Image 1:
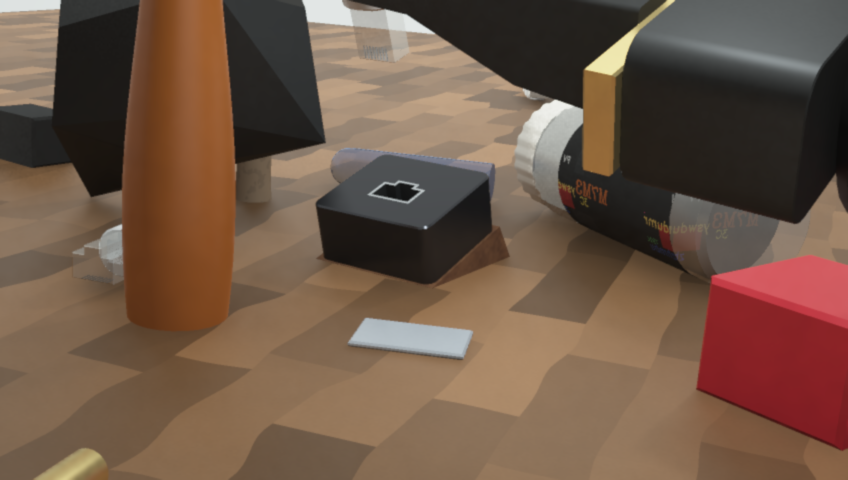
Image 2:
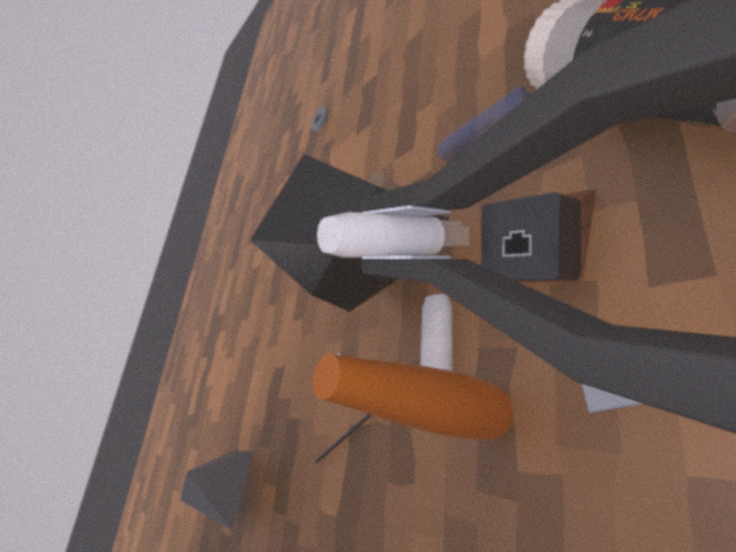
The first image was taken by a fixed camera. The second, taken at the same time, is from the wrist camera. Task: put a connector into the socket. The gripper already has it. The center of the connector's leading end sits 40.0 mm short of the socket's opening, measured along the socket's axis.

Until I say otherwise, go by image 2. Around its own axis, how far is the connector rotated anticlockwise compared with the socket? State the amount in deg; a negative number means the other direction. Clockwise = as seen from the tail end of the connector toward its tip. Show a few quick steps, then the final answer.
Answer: Across its tip, its midline runs from [457, 224] to [457, 248]
Matched to the socket, that would run from [456, 224] to [457, 248]
So it's rolled about 2° clockwise
=> -2
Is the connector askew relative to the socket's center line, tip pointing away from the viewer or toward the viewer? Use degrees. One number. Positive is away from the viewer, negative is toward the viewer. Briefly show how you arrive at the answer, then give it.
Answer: If it were straight, the connector would be seen about 41° from end-on
It's seen about 42° from end-on
Its tail end leans 42 - 41 = 1° away from the viewer, so its tip points toward the viewer
=> -1
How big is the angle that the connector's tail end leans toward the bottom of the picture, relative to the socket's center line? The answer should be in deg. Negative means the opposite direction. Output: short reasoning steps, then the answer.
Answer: Tip at [457, 236]
50 mm back along its center line: [343, 235]
If it were straight, that would be at [345, 222]
The difference has a component of 12.7 px toward the bottom of the picture
At about 3.39 px/mm, that's 12.7 / 3.39 = 3.7 mm
Its tail end leans asin(3.7 / 50) = 4° that way, so its tip points toward the top of the picture
=> +4
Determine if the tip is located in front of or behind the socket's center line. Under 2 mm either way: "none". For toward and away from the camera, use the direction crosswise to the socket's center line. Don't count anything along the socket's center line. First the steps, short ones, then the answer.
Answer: Image 2: tip at [457, 236], socket at [516, 246]
Image 1: tip at [384, 56], socket at [396, 192]
Let g be the gap along the axis, d the offset away from image 2's camera, and s the offset downward in image 2
s ≈ -0.7 mm
In image 2 it looks 21.0 mm out along the axis: 0.54 g + 0.84 d = 21.0
In image 1 it looks 35.7 mm out along the axis: 0.89 g + 0.33 d - 0.3 s = 35.7
Solving: g = 40.2 mm, d = -0.8 mm
=> none
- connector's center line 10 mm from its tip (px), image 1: [377, 19]
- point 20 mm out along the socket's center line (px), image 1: [388, 126]
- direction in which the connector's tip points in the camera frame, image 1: [0.15, 0.84, 0.52]
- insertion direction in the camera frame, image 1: [0.09, 0.87, 0.48]
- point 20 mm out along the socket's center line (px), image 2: [488, 242]
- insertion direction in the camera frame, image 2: [0.79, 0.03, 0.61]
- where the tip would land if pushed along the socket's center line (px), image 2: [518, 244]
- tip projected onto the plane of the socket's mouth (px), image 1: [400, 192]
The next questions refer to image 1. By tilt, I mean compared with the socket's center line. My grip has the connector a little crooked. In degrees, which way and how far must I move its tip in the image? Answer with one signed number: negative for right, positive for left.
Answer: 4°
